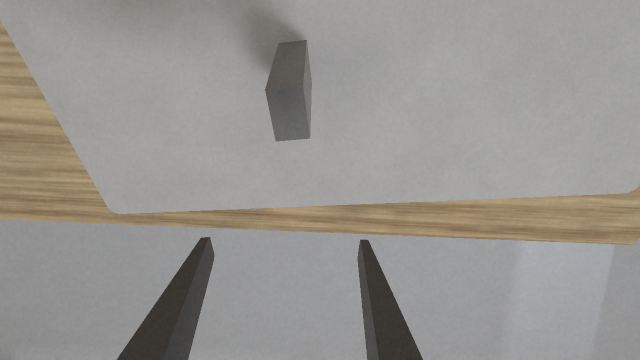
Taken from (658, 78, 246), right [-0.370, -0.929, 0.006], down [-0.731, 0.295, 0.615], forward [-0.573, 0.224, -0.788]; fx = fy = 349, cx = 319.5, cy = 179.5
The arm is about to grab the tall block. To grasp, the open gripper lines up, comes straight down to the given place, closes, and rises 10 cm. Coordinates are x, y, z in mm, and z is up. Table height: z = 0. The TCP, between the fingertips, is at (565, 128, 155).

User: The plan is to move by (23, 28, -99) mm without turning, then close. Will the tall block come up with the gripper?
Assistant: No

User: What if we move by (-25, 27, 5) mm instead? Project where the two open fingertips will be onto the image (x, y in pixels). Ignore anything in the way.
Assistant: (188, 307) and (319, 308)

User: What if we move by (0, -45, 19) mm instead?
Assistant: (319, 255) and (497, 257)

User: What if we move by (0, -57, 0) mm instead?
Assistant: (352, 204) and (513, 207)

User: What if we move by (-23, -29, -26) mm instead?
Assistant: (305, 217) and (426, 219)
